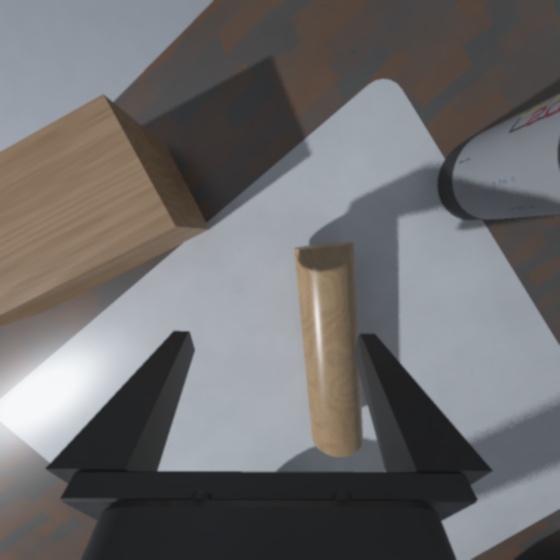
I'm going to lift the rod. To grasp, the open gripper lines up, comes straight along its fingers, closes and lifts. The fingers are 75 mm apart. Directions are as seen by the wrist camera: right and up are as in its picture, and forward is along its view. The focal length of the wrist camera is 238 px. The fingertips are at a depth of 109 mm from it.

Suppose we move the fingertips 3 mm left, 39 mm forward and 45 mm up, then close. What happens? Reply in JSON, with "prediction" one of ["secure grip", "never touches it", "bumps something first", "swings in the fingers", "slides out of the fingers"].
{"prediction": "bumps something first"}

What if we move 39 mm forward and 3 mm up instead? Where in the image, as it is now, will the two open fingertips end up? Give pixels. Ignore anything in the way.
[215, 319] and [336, 321]

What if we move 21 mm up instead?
[193, 293] and [357, 296]

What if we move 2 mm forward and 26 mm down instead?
[194, 395] and [354, 396]
